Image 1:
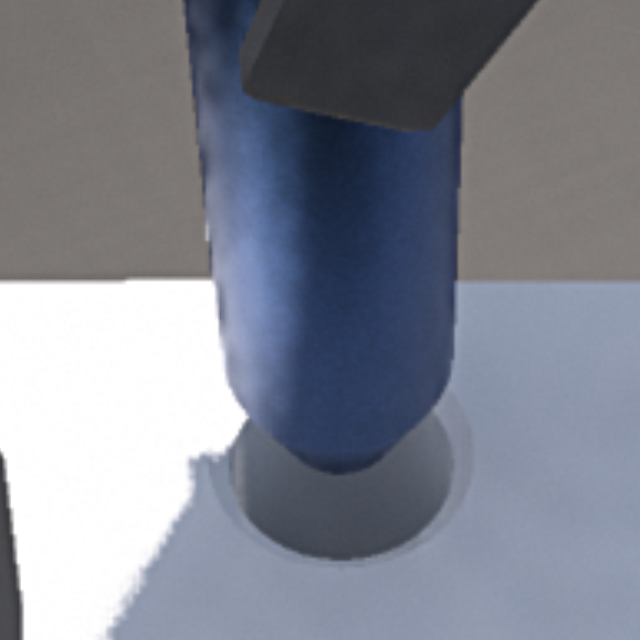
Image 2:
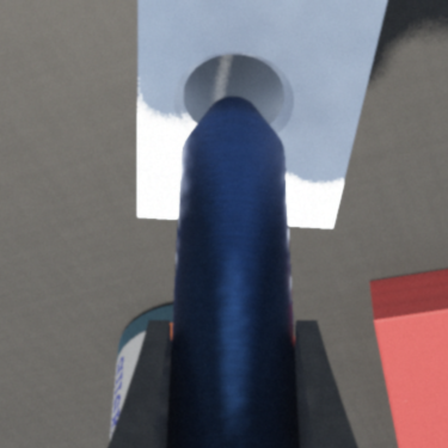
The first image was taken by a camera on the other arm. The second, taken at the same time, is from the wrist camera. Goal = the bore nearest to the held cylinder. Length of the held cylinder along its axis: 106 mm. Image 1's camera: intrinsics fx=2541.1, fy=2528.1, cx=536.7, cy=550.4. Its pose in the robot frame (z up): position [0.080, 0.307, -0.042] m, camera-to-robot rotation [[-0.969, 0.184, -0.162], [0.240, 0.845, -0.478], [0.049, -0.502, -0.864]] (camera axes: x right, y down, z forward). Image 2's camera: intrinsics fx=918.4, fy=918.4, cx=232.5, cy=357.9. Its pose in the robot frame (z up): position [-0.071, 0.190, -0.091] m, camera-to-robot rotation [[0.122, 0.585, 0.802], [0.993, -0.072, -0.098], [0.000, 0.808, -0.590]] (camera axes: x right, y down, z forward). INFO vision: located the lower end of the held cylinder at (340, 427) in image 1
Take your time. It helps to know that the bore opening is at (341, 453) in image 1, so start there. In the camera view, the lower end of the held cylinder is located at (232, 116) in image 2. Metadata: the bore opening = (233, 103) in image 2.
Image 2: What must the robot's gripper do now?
It's lined up and straight, so slide it straight in.
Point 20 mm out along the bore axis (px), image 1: (337, 336)
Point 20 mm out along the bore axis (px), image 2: (233, 166)
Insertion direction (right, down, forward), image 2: [0.00, -0.81, 0.59]
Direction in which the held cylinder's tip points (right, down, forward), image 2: [0.00, -0.81, 0.59]
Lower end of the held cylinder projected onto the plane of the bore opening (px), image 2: (232, 103)
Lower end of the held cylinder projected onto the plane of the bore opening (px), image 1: (340, 451)

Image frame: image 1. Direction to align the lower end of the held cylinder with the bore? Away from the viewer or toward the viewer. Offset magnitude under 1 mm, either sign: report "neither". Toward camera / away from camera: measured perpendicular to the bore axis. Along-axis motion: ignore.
neither

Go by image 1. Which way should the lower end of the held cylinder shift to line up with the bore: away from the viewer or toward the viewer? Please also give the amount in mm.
0 mm
